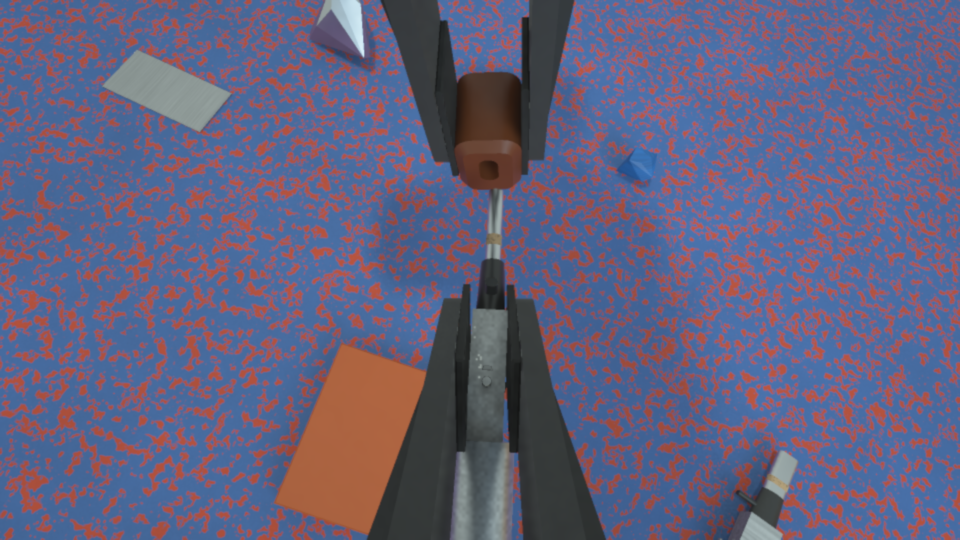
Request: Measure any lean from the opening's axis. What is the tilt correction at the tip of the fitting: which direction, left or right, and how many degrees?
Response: Left, 2°
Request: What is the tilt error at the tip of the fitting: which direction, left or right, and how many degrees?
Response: Right, 2°
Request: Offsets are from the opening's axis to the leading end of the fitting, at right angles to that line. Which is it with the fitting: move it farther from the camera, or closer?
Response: Move it farther from the camera, 0.9 mm.
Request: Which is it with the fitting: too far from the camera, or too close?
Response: Too close to the camera, 0.9 mm.
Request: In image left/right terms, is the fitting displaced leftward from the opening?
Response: No
